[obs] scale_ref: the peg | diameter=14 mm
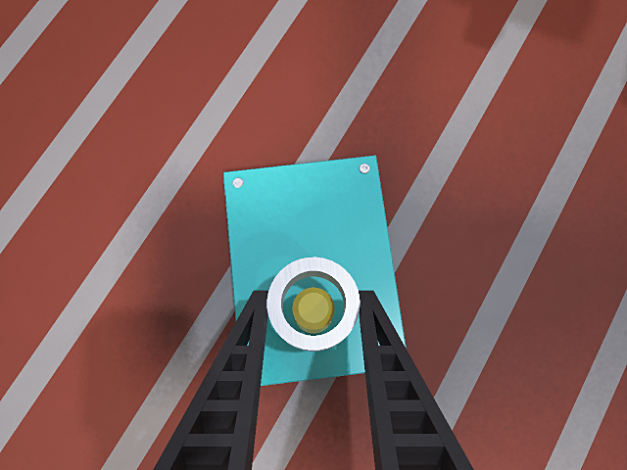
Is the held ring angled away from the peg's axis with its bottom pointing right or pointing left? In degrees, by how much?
0°
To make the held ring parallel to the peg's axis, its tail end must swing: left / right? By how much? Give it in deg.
0°
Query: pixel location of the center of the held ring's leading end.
(313, 306)
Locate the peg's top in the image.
(313, 307)
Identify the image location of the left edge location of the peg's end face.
(298, 307)
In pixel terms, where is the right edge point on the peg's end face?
(328, 307)
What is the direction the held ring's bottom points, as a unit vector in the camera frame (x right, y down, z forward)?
[0.00, 0.24, 0.97]
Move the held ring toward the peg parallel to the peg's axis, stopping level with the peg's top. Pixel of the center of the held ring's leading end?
(313, 307)
